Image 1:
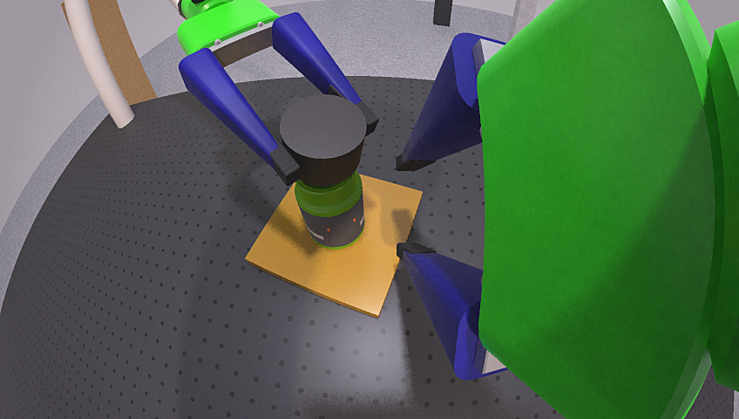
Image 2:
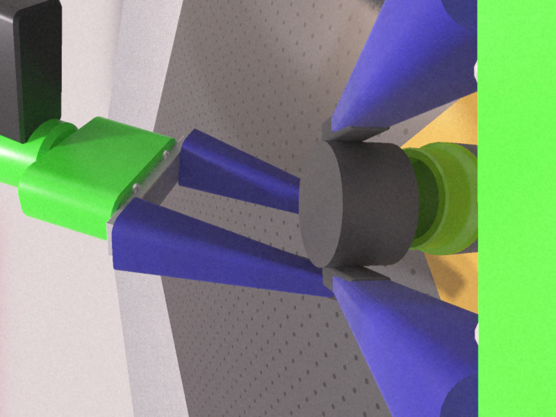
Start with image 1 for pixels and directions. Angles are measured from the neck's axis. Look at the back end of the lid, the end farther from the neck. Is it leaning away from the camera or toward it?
Toward it
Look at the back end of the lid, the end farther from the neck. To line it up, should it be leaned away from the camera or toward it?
Away
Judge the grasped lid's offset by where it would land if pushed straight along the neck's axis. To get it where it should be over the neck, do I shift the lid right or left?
left
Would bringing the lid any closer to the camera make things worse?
No
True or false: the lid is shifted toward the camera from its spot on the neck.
False
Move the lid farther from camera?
No
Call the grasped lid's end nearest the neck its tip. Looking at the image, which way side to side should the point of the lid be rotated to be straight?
Right
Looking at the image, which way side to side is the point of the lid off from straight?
Left
